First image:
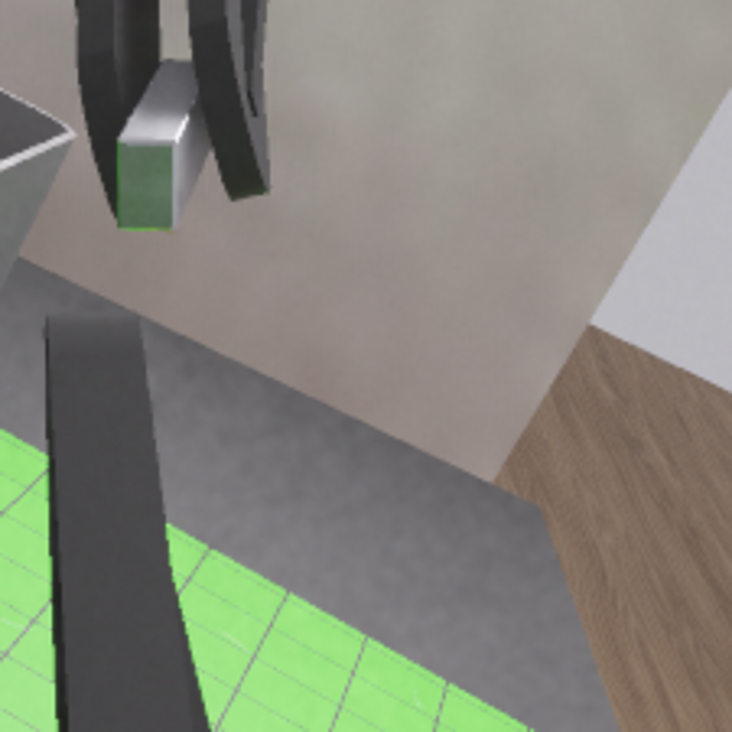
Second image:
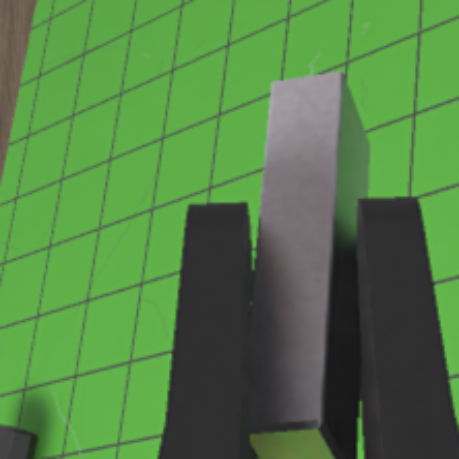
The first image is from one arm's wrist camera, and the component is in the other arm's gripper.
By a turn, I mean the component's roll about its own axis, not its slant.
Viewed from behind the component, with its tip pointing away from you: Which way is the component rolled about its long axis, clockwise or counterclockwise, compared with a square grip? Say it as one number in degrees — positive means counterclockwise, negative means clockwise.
14.7
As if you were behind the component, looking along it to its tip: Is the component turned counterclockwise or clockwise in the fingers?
Counterclockwise
